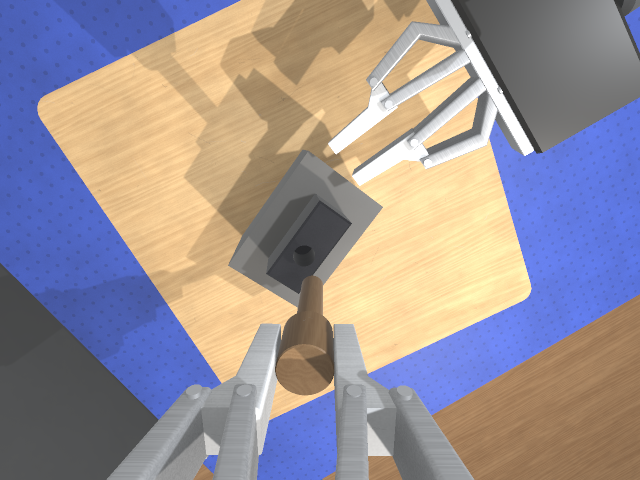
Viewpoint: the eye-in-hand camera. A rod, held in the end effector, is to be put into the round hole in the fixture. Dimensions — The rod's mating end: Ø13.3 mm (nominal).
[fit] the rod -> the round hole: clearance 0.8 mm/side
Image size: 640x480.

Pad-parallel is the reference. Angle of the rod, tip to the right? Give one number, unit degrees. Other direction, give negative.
0.0

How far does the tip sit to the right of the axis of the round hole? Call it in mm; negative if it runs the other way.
2

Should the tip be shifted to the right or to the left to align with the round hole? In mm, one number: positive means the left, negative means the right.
2

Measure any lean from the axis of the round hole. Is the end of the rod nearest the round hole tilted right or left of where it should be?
right

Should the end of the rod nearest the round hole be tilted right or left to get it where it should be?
left

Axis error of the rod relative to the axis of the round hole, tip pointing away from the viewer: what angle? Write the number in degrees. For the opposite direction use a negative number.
1.5

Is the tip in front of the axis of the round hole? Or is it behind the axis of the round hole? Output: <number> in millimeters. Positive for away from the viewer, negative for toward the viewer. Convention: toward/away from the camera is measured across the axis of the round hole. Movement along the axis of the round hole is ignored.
13

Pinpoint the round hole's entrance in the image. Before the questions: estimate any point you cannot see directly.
(304, 256)

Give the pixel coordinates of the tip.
(312, 285)

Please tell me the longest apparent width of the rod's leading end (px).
21 px

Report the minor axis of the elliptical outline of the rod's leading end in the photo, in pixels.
20 px

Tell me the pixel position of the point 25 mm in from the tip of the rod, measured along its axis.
(310, 304)

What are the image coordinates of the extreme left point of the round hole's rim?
(293, 258)

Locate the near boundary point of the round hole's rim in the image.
(302, 245)

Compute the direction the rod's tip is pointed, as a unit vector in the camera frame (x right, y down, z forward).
[0.01, -0.25, 0.97]

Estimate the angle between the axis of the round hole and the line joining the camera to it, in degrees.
19.3 degrees

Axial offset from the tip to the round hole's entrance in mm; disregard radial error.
20 mm

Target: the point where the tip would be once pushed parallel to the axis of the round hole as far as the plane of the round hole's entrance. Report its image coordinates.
(310, 273)

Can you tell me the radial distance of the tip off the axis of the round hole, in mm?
13 mm
